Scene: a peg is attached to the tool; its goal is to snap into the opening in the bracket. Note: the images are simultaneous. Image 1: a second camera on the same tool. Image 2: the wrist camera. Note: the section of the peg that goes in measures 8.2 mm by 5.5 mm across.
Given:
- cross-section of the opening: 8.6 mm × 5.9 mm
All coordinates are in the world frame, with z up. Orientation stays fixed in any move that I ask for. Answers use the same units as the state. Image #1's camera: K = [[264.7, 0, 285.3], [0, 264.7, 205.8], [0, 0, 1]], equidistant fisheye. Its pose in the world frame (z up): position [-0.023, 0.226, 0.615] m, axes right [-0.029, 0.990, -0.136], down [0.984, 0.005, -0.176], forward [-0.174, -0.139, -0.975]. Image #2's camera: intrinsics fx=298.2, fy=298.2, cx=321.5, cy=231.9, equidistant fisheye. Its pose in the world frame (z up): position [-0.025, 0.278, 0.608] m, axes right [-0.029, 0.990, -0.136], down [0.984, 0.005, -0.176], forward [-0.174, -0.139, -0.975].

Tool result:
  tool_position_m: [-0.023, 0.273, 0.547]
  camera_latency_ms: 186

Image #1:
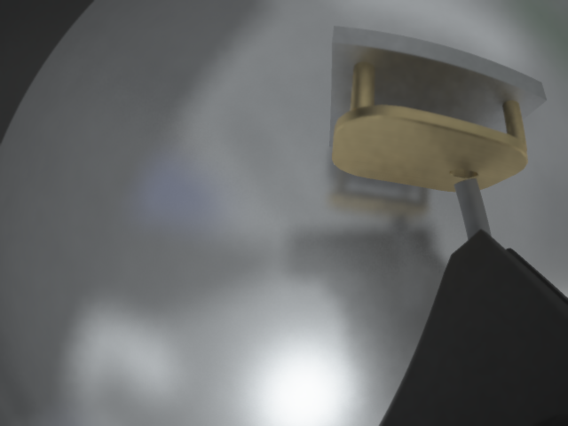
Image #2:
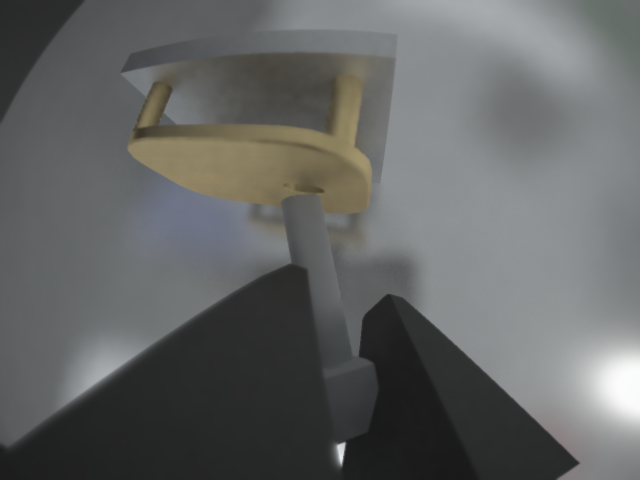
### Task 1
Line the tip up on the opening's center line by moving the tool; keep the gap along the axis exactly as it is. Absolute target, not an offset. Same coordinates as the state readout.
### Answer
[-0.023, 0.273, 0.546]
